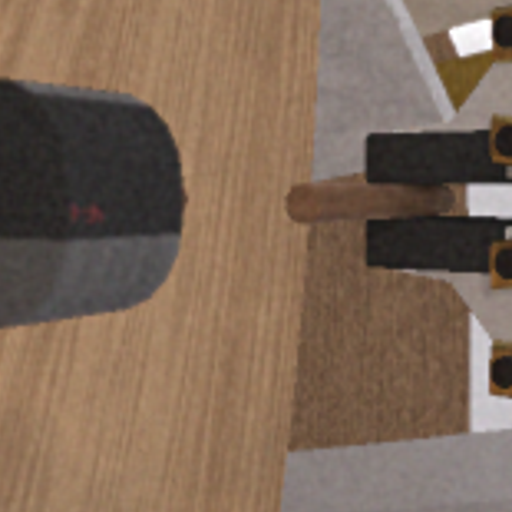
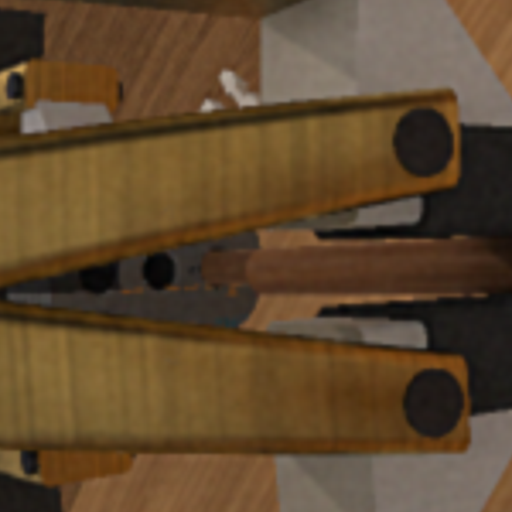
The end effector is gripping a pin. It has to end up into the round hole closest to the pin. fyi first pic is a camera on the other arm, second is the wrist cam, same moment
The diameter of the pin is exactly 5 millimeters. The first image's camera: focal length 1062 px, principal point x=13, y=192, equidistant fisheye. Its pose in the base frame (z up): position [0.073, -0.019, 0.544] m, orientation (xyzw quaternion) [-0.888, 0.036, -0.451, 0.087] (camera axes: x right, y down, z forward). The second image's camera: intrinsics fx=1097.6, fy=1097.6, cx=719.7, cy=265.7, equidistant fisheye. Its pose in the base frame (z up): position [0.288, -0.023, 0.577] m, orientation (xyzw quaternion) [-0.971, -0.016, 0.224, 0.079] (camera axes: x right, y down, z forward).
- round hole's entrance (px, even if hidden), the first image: x=108, y=204
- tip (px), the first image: x=302, y=203
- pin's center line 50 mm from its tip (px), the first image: x=432, y=200
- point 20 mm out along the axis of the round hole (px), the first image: x=220, y=202
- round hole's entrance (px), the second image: x=99, y=273
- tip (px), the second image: x=262, y=271
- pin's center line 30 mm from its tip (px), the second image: x=455, y=266
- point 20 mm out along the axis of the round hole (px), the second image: x=170, y=271
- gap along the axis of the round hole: 40.2 mm
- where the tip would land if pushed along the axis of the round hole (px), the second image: x=99, y=276
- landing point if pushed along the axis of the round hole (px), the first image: x=108, y=208
